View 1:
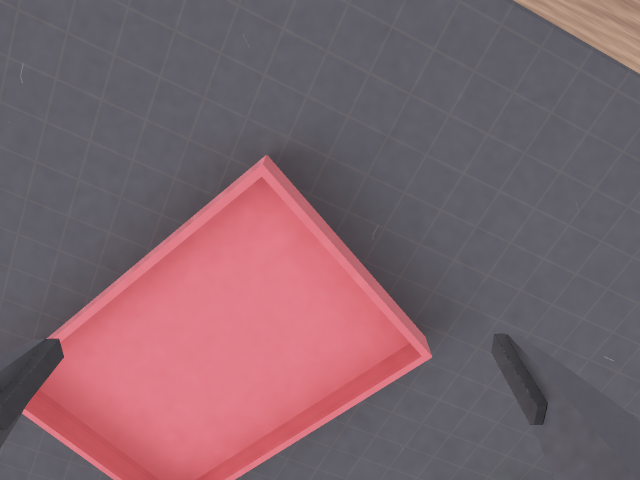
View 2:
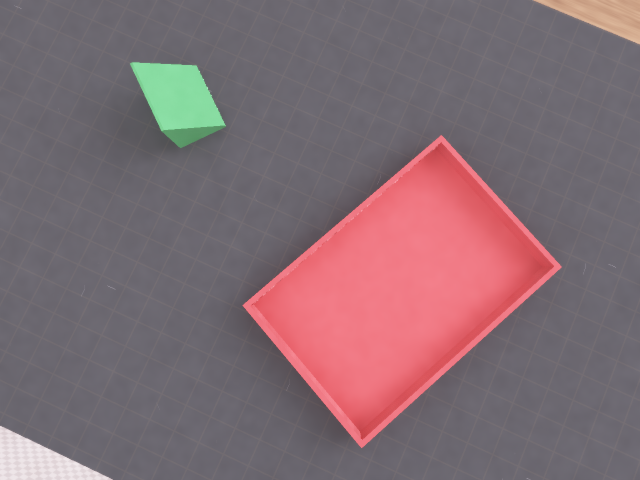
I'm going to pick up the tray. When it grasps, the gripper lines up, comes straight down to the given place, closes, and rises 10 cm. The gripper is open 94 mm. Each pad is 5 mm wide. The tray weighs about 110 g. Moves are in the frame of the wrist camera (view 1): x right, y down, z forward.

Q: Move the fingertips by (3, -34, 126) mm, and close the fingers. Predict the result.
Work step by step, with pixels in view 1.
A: Open fingertips: (211, 218) and (404, 216)
Their height above the table: 12 mm
Way in: a finger hits the tray at (207, 221).
Answer: A finger hits the tray on the way in.
